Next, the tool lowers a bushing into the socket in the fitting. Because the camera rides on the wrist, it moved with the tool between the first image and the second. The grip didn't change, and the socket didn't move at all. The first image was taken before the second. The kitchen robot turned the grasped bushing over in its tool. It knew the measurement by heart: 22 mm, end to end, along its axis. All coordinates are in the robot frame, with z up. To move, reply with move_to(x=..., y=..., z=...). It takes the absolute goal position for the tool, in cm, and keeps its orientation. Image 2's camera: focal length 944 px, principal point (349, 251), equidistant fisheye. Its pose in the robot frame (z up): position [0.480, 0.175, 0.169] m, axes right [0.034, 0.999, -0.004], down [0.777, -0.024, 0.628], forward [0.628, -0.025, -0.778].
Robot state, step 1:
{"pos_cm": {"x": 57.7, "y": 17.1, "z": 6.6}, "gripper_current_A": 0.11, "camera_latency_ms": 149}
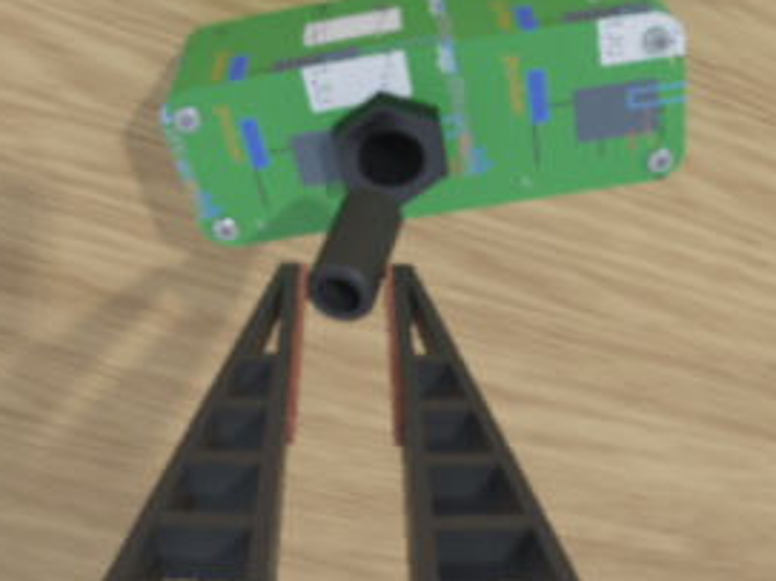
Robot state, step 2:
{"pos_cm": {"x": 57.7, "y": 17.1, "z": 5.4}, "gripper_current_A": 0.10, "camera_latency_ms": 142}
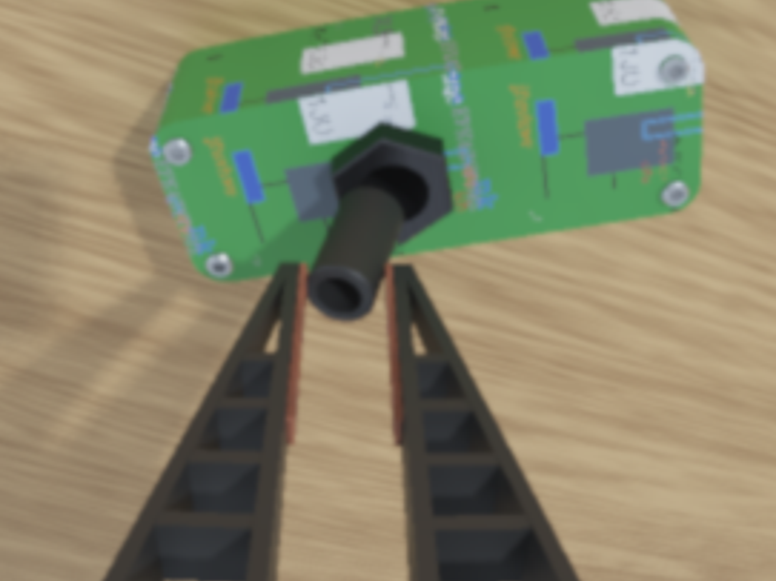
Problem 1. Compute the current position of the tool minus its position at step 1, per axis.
{"x": 0.0, "y": 0.0, "z": -1.2}
